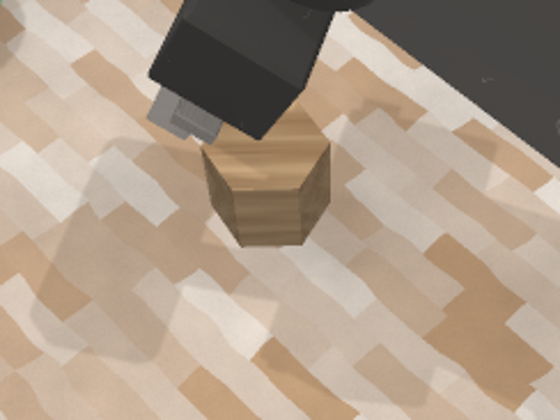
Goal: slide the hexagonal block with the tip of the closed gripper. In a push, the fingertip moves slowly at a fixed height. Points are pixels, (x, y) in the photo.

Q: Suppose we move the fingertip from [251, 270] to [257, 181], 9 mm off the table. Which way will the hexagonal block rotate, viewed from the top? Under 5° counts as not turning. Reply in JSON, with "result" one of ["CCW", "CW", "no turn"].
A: {"result": "CW"}
